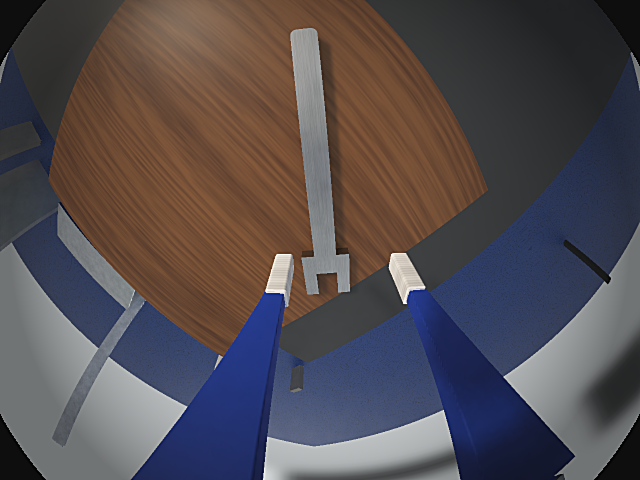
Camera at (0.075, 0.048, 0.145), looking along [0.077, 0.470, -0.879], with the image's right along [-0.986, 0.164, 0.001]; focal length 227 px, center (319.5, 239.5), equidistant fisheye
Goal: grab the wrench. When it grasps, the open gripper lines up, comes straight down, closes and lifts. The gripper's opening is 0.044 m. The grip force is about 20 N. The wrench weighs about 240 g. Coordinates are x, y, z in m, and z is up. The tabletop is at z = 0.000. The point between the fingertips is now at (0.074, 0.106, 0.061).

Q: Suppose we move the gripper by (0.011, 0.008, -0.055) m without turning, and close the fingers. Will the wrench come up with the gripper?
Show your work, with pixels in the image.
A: Open fingertips: (288, 228) and (353, 228)
Their height above the table: 0.005 m
Way in: clear.
The fingers overlap it by 0.004 m from their tips.
Width at the pads: 0.015 m
Once gripped, the pads press on it head-on.
Weight: about 240 g
Center of mass: (319, 187), 0.028 m horizontally from the middle of where it's gripped
The pads can hold that.
Answer: Yes.

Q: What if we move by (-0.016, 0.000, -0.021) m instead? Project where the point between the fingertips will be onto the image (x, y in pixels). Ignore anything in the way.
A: (368, 235)

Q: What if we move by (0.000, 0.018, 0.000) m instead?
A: (346, 291)

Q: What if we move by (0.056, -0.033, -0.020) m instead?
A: (221, 199)

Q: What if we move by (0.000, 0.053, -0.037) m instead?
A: (346, 293)
